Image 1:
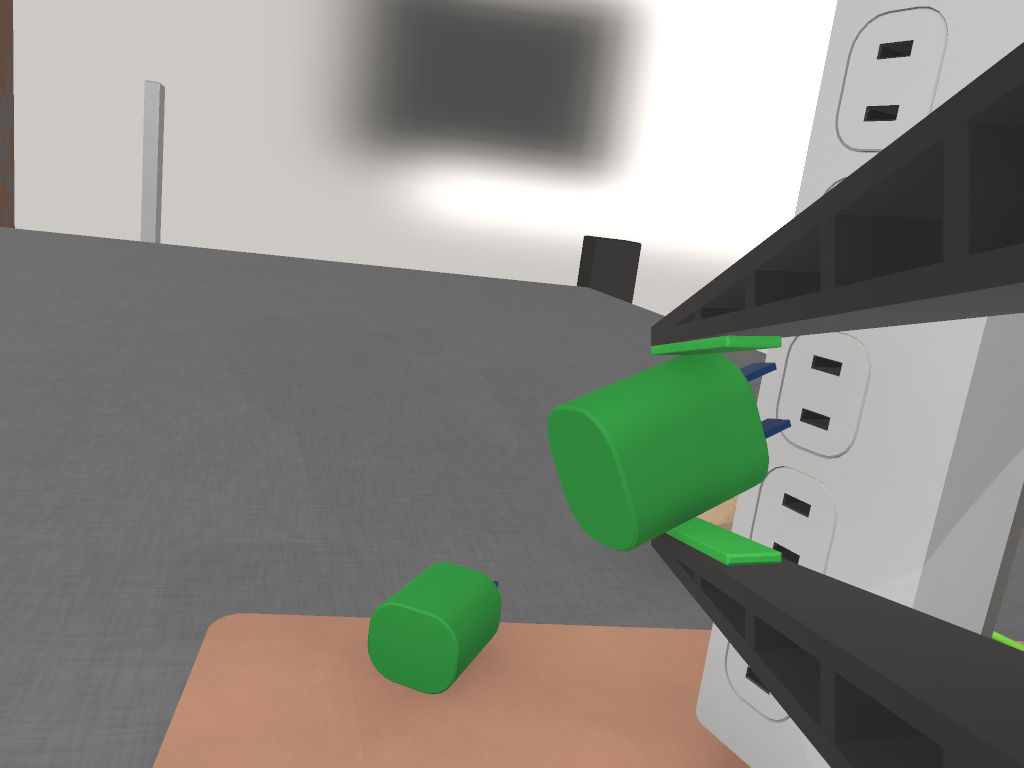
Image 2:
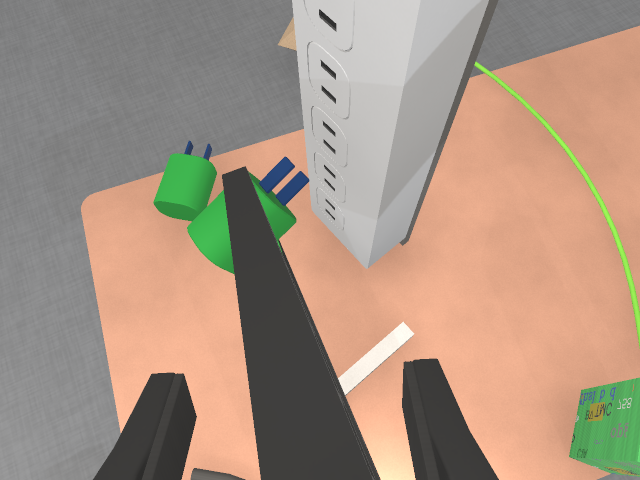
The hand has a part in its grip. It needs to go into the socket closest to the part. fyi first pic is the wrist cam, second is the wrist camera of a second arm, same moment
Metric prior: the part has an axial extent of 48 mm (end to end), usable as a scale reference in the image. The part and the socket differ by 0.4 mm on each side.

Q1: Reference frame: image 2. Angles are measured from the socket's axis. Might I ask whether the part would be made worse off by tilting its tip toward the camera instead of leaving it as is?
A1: Yes
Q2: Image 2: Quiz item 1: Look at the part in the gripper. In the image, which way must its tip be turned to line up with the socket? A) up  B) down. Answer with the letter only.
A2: B
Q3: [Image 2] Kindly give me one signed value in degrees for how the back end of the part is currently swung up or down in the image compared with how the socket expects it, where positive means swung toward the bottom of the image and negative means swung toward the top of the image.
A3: +9°
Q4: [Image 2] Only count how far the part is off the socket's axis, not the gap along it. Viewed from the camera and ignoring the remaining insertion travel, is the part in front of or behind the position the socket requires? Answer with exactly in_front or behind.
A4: in_front
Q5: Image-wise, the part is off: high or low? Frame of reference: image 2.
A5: Low
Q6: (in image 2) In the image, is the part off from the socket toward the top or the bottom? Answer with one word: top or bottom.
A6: bottom
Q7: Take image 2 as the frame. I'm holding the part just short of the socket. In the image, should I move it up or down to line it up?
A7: up
